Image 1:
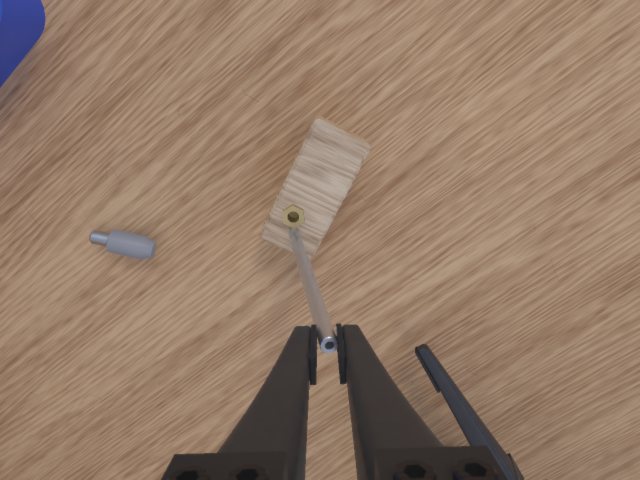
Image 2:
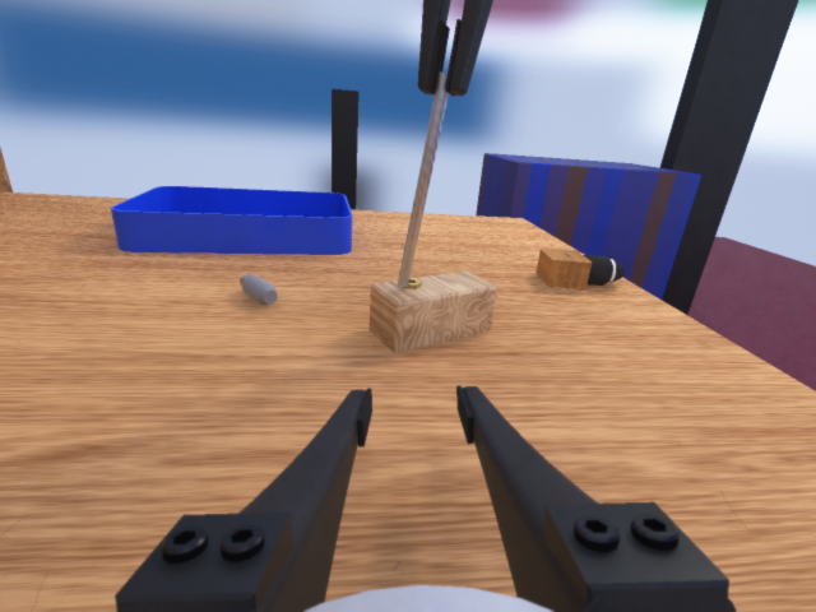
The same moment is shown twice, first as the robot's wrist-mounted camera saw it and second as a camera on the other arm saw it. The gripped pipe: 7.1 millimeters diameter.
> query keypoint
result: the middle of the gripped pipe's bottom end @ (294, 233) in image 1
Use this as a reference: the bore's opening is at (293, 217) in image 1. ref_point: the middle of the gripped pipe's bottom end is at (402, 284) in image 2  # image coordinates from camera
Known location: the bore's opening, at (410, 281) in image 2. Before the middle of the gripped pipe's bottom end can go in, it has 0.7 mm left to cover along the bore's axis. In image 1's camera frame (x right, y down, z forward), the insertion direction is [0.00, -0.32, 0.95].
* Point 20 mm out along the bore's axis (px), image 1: (291, 226)
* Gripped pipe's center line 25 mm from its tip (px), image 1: (298, 248)
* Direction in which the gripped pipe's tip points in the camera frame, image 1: [-0.16, -0.35, 0.92]
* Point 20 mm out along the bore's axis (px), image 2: (412, 252)
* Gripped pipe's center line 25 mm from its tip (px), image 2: (409, 249)
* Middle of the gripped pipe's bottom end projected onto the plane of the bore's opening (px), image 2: (402, 285)
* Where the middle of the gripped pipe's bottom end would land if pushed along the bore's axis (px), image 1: (294, 233)
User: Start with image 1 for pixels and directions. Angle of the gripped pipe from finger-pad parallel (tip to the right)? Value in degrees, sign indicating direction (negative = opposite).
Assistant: -9
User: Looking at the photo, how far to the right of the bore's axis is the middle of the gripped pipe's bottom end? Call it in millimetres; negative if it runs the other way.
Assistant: 2.3
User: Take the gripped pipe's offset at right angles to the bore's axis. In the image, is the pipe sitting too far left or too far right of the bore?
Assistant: Right
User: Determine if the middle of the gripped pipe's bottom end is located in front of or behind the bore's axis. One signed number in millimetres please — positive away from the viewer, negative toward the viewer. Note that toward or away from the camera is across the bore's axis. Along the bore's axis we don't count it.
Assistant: 10.1
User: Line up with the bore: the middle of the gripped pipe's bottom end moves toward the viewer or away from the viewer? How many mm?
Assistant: 10.1 mm toward
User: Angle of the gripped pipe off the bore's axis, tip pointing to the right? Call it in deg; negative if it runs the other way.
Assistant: -9
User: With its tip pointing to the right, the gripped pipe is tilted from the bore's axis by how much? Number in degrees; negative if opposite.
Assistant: -9
